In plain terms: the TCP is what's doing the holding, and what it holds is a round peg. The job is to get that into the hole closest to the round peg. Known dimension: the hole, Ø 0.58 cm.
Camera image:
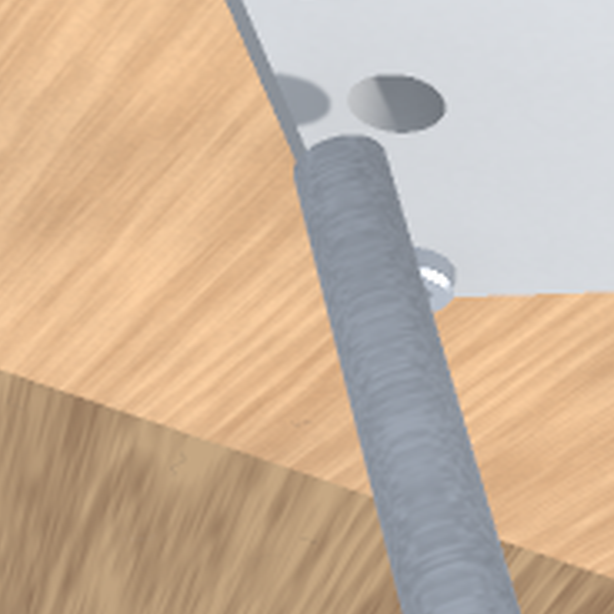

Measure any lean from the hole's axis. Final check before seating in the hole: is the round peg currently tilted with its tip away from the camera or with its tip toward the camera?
It is tilted with its tip 4° away from the camera.
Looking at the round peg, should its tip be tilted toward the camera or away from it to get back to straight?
toward
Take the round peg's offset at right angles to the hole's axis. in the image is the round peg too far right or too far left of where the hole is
too far left
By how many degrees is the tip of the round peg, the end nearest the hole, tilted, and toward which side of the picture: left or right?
19° to the left
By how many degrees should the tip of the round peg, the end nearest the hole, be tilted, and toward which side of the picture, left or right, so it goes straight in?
19° to the right
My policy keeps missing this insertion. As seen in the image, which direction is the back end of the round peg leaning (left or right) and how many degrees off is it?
Right, 19 degrees
